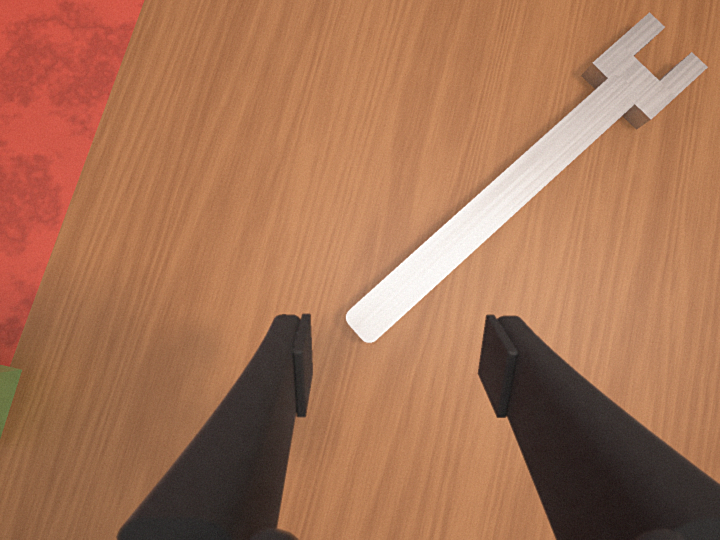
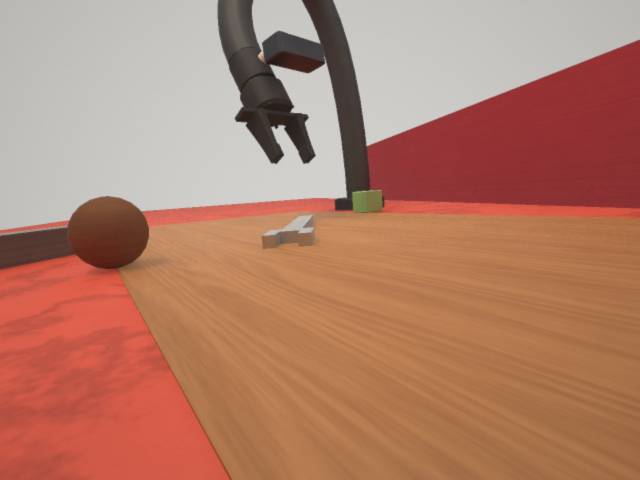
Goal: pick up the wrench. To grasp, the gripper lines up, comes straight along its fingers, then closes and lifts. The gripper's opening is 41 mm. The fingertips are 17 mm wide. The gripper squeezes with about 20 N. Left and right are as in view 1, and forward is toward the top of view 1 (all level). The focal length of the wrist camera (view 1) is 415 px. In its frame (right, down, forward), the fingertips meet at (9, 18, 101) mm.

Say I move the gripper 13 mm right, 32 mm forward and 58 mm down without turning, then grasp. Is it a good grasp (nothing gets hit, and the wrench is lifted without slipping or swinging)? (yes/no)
no
